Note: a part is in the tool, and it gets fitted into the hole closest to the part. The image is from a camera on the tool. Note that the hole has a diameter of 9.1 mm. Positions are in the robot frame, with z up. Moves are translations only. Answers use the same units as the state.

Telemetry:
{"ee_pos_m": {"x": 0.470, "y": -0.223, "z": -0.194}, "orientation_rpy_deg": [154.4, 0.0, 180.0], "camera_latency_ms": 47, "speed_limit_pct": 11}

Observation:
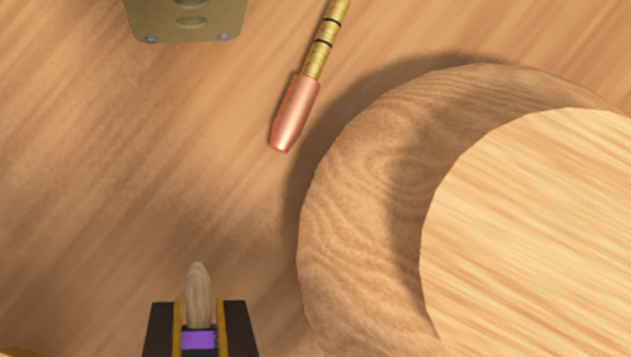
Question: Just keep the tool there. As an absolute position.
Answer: {"x": 0.470, "y": -0.223, "z": -0.194}
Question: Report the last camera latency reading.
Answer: 47 ms
